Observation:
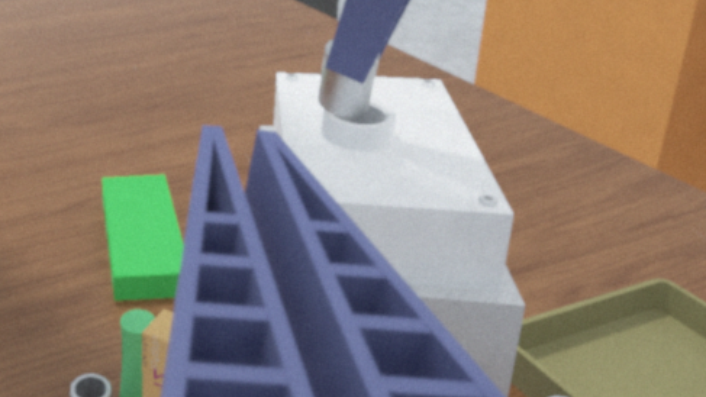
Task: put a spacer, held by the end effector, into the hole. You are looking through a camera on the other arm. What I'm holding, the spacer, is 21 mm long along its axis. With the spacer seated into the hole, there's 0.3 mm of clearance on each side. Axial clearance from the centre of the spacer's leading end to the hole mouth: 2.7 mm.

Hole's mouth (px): (359, 111)
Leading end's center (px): (343, 101)
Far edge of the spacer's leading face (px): (344, 87)
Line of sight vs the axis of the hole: 65°
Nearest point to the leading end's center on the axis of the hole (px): (359, 104)

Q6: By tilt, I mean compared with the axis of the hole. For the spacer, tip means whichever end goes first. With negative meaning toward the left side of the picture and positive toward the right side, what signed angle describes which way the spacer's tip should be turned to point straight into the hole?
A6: +4°

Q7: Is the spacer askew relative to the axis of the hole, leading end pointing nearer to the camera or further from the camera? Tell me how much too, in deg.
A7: 11° further
